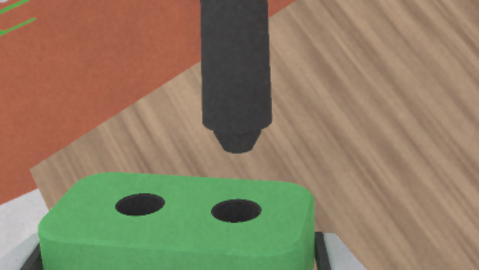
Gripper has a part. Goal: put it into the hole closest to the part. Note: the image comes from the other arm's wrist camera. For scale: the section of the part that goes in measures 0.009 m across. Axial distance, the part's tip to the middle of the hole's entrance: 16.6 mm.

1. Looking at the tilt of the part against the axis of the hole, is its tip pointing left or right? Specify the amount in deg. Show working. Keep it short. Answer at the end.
Tip at [237, 147]
20 mm back along its center line: [235, 45]
If it were straight, that would be at [234, 45]
The difference has a component of 1.0 px right
At about 5.54 px/mm, that's 1.0 / 5.54 = 0.2 mm
Its rear end leans asin(0.2 / 20) = 1° that way, so its tip points left
=> left, 1 degree
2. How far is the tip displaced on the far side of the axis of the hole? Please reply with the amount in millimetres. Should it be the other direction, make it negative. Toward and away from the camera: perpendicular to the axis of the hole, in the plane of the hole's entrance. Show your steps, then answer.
Tip at [237, 147], hole at [236, 210]
Gap along the axis ≈ 16.6 mm
Pushed straight in, it lands at [240, 224]
Its miss has a component of 14.2 px closer to the camera
Scale that way ≈ 2.36 px/mm
Offset = 14.2 / 2.36 = 6.0 mm
=> -6.0
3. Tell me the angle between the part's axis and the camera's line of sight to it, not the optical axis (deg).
67 degrees
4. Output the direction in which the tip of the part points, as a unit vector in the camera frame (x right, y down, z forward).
[0.02, 0.93, 0.36]
